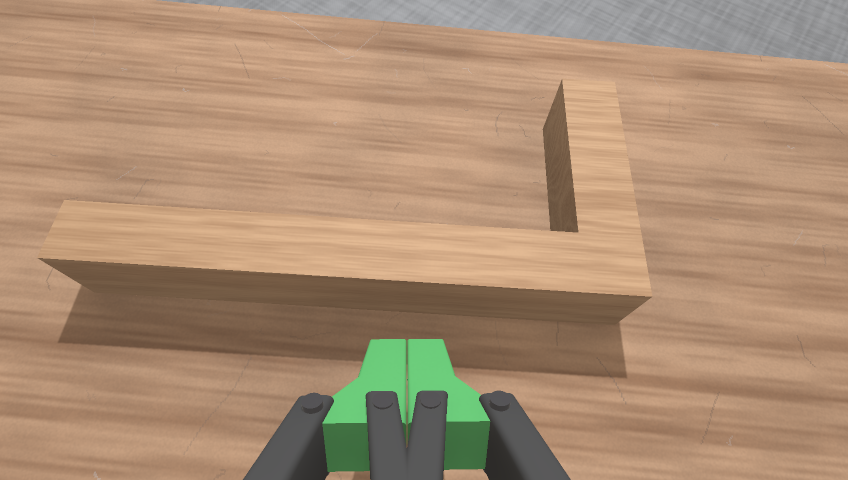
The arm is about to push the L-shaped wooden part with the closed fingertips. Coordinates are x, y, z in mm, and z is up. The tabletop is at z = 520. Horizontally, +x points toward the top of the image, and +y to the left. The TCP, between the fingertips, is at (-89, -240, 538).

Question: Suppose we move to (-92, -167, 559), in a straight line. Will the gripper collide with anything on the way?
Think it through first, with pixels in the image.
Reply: Path of the gripper's tip: (406, 361) to (79, 349)
Height above the table: 18 mm to 39 mm
Nothing is in the way.
Answer: No.

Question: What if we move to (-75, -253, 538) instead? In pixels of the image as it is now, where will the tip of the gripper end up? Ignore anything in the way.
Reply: (455, 310)

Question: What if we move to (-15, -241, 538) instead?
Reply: (414, 142)
